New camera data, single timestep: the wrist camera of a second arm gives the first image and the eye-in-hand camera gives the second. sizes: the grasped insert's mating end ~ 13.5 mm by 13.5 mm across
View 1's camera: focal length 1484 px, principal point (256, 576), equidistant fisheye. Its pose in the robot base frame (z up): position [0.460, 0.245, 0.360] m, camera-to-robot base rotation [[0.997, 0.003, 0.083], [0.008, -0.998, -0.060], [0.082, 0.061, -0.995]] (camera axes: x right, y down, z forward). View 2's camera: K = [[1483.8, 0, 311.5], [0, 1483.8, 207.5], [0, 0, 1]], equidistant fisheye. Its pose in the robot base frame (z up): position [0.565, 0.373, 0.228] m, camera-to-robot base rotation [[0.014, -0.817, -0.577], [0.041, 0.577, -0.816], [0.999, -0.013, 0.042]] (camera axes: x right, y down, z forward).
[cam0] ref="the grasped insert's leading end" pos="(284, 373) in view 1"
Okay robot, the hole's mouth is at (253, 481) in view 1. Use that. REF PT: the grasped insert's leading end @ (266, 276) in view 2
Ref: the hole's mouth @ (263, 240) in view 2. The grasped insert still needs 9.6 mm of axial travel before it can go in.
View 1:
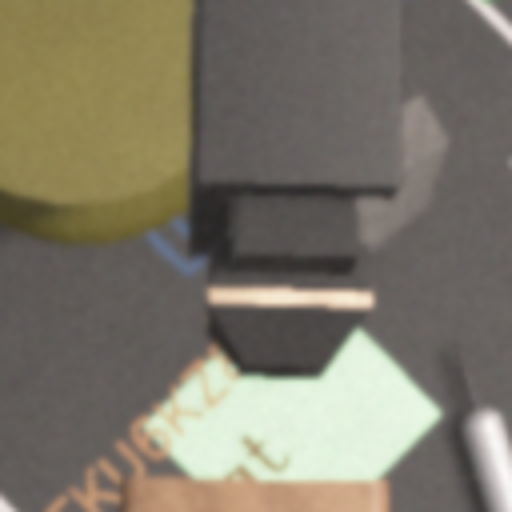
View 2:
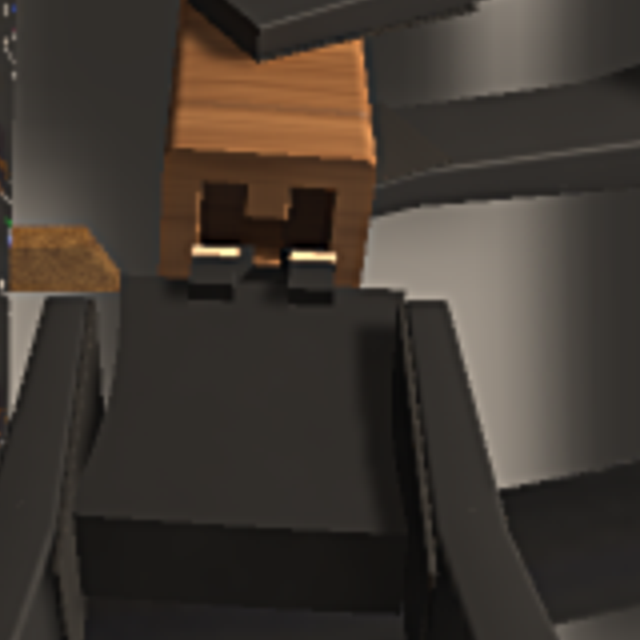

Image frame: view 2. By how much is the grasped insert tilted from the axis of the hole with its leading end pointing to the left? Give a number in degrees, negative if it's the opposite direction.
-3.9

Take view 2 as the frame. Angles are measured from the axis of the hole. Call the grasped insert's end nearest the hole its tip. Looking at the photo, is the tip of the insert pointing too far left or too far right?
It's pointing too far right.

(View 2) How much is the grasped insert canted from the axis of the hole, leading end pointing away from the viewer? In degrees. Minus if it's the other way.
0.6

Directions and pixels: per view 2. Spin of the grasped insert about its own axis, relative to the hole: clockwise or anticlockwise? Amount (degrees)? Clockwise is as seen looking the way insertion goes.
3.4° anticlockwise

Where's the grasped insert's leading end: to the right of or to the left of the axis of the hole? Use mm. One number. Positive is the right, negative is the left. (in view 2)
0

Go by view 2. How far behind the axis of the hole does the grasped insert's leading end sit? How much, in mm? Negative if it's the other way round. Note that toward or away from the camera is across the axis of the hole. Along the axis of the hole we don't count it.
-3

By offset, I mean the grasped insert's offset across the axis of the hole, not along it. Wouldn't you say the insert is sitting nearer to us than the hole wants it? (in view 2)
Yes
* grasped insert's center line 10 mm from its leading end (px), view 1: (285, 263)
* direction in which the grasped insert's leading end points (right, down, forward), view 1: [-0.01, 1.00, -0.02]
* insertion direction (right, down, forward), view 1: [-0.01, 1.00, 0.05]
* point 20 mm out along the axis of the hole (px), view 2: (264, 363)
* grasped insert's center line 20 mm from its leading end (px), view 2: (252, 409)
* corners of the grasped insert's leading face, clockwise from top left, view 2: (231, 245), (303, 249), (301, 306), (231, 302)
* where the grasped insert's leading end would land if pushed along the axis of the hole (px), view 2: (266, 220)
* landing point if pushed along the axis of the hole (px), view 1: (283, 481)
